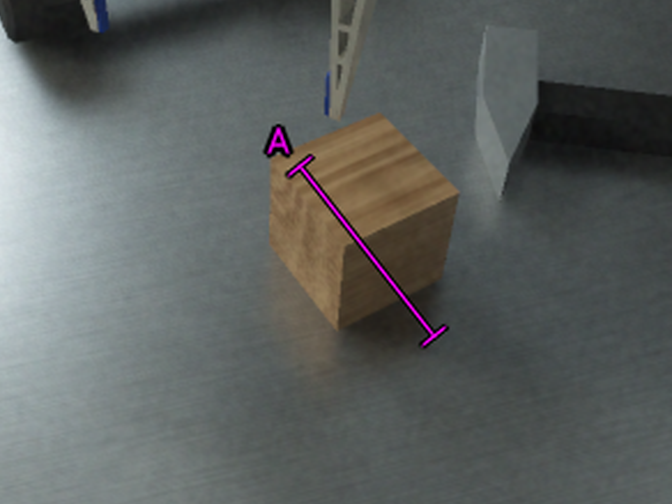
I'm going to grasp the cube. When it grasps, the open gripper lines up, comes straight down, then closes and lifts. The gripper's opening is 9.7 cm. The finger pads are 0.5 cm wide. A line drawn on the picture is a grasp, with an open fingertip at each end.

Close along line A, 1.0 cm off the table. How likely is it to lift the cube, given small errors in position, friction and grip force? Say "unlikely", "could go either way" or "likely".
likely
